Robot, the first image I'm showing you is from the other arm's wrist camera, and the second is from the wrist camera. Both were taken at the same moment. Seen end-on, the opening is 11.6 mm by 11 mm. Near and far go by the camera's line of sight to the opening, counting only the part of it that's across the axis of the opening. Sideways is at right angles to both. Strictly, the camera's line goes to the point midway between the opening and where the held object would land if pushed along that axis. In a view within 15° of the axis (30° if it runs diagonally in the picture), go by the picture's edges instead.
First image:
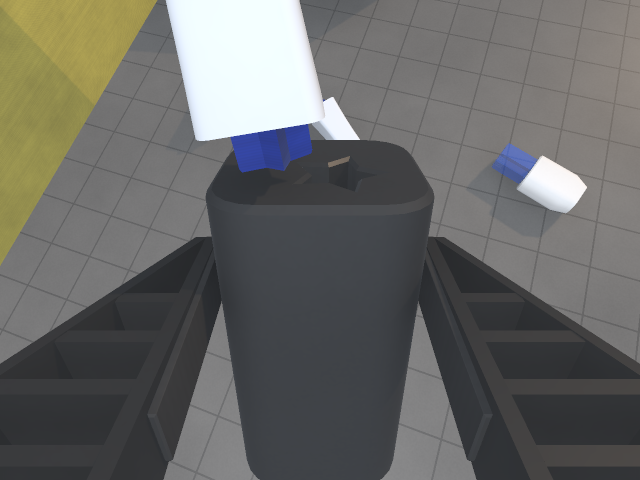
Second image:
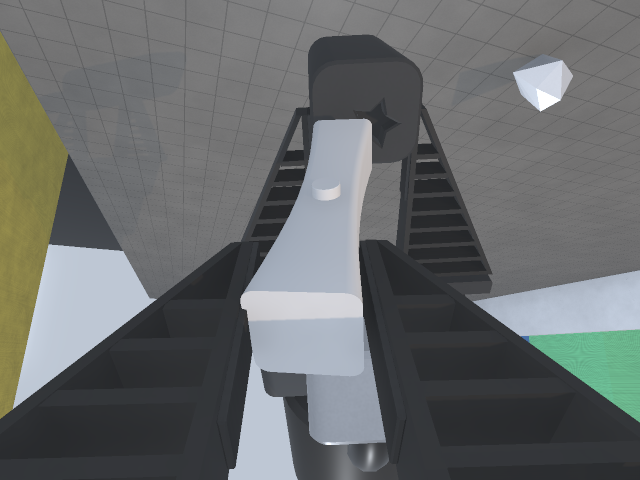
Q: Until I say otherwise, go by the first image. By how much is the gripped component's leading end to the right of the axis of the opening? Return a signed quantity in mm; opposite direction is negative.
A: -8
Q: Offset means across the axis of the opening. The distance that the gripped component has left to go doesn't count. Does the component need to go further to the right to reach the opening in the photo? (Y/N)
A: Y
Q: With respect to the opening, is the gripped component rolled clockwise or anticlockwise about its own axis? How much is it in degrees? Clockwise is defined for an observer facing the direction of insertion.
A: Anticlockwise, 2°
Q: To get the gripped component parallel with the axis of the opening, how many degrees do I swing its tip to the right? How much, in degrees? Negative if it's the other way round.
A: -9
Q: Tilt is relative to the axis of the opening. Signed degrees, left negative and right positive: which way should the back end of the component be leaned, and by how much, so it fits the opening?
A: +9°
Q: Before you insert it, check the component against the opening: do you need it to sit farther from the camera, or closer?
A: Farther
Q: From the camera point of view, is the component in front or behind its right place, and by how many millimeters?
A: In front, 2 mm
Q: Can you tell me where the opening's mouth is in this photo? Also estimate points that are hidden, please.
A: (337, 172)
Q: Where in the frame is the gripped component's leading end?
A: (274, 159)
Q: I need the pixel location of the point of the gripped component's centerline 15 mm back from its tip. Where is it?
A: (243, 24)
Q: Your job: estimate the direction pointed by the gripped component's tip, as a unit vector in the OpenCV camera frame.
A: [0.15, 0.84, 0.52]
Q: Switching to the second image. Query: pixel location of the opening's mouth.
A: (374, 124)
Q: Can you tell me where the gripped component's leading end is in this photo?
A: (344, 139)
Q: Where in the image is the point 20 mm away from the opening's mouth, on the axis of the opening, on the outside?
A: (388, 151)
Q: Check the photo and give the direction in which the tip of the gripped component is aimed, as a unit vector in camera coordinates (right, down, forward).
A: [0.12, -0.56, 0.82]
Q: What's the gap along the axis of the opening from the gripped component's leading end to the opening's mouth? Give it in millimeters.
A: 3 mm
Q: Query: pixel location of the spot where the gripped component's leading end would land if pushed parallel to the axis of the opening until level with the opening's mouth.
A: (344, 136)
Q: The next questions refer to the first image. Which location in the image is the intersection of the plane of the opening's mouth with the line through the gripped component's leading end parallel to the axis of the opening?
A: (275, 180)
